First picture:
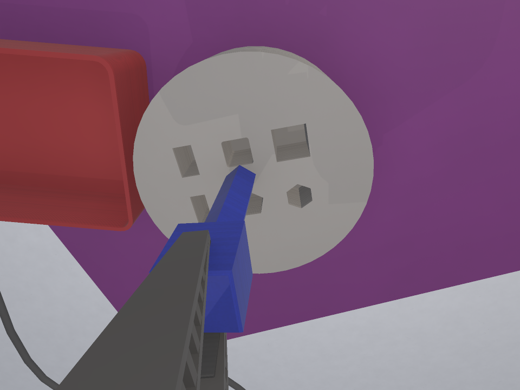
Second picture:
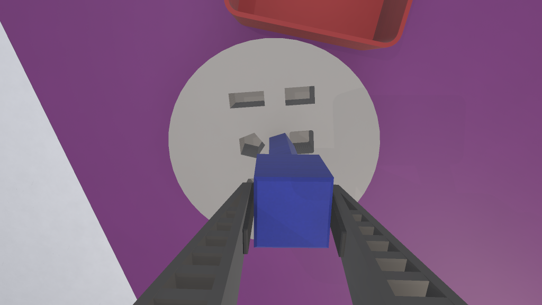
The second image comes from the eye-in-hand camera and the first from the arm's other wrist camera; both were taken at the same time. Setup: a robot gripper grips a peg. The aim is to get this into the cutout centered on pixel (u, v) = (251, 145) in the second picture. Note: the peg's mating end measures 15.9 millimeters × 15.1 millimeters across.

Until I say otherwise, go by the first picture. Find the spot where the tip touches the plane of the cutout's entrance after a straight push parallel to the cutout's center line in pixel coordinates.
[242, 175]

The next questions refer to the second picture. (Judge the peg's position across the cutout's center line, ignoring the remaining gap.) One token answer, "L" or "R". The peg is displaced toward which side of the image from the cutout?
R

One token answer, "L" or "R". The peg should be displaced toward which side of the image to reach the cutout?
L

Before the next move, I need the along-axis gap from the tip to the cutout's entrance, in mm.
4.6 mm

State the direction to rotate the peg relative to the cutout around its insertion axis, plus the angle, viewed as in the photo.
counterclockwise, 5°

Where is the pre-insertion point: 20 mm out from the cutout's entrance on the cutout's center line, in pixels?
[248, 156]

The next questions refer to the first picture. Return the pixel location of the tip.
[241, 179]

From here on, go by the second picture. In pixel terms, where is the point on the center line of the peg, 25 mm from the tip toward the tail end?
[282, 156]

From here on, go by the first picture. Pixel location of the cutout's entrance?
[249, 204]

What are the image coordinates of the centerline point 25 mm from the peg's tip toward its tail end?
[234, 201]

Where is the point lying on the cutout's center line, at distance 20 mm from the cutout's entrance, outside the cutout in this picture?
[247, 222]

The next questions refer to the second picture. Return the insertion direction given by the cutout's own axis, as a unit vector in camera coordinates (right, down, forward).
[0.01, -0.30, 0.95]

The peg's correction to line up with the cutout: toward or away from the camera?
Away

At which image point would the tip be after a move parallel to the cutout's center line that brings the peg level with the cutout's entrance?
[280, 143]

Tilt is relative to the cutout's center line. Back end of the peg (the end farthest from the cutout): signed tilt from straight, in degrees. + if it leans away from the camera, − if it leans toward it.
-3°

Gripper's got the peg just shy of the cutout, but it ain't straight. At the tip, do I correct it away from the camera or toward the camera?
Toward

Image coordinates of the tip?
[280, 145]

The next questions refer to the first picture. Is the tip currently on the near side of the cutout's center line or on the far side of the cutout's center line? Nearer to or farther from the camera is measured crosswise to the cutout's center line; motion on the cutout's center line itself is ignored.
Near side

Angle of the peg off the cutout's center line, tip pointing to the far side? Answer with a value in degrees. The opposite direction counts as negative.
0
